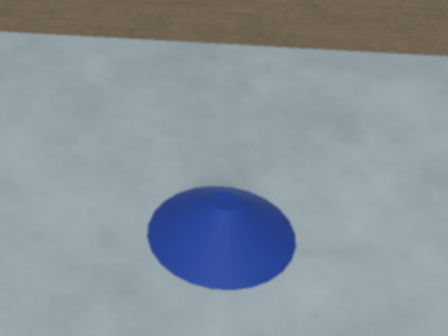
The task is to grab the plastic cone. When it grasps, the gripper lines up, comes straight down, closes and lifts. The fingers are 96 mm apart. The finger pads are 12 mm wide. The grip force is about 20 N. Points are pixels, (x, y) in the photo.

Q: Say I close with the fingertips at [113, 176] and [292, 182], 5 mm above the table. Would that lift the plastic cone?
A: No.
